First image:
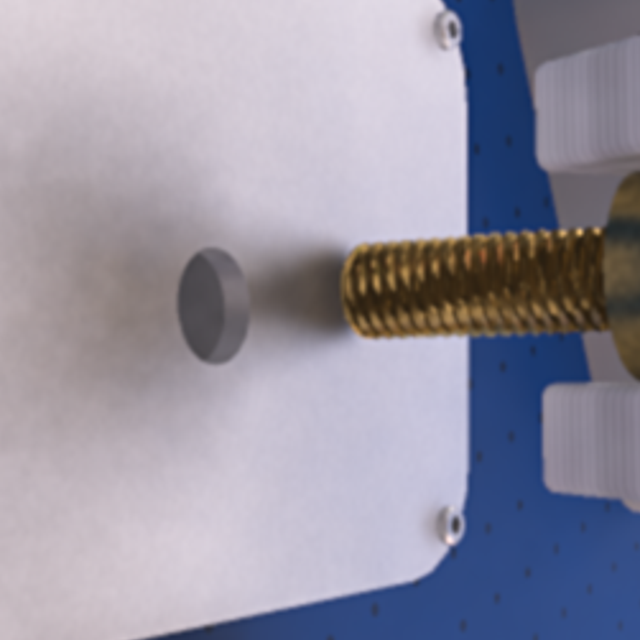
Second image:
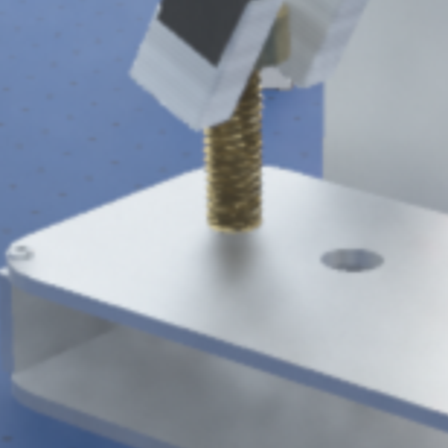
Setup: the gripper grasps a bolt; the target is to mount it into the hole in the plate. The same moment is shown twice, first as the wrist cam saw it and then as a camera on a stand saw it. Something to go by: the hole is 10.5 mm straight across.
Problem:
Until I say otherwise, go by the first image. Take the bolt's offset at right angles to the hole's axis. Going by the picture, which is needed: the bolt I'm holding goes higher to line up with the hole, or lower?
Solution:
lower
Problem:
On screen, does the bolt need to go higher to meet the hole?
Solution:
No
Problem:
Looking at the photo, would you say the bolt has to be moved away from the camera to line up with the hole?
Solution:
No
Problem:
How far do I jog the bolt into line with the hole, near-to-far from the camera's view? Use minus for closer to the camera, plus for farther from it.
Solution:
-22.7 mm
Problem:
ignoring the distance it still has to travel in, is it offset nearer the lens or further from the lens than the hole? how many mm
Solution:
further from the lens, 22.7 mm
